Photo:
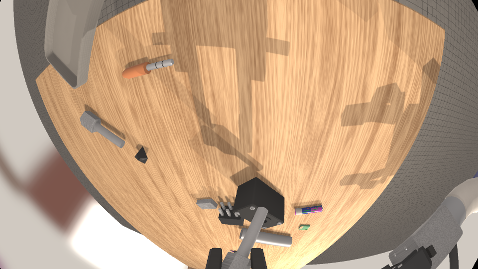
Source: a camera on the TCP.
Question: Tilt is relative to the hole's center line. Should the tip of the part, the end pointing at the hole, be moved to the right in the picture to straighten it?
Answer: No

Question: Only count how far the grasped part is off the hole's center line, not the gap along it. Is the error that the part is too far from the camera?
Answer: No

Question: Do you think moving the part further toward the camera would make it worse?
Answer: Yes
